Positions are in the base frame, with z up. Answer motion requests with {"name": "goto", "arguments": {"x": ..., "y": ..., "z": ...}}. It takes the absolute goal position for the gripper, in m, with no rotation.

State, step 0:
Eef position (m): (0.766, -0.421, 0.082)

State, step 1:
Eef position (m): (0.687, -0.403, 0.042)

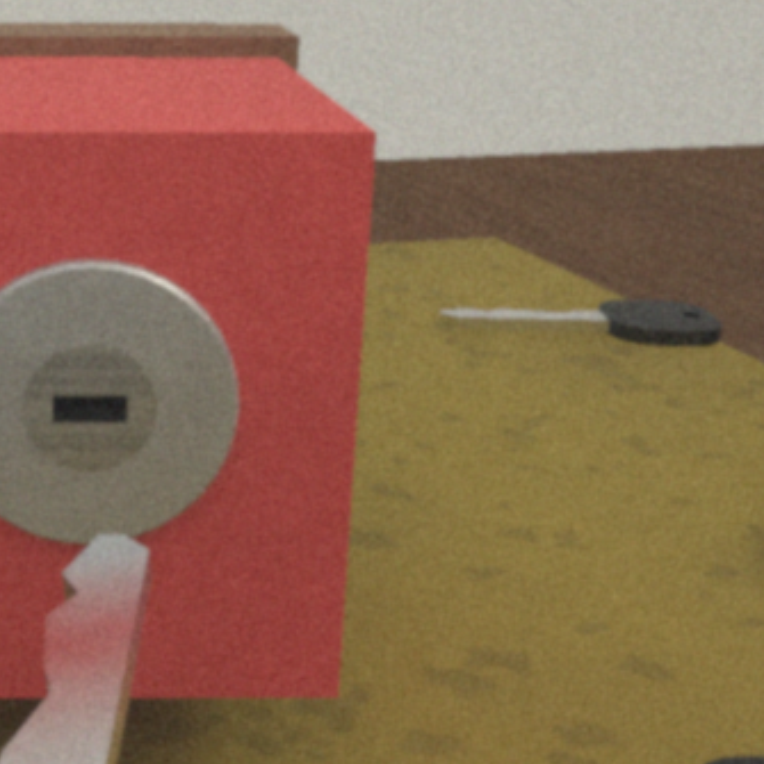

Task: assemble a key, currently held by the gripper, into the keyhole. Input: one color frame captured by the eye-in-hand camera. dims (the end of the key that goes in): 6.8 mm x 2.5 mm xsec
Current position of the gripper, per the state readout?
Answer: (0.687, -0.403, 0.042)
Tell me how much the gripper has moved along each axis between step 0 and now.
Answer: (-0.079, 0.018, -0.040)
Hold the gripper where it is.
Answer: {"name": "goto", "arguments": {"x": 0.687, "y": -0.403, "z": 0.042}}
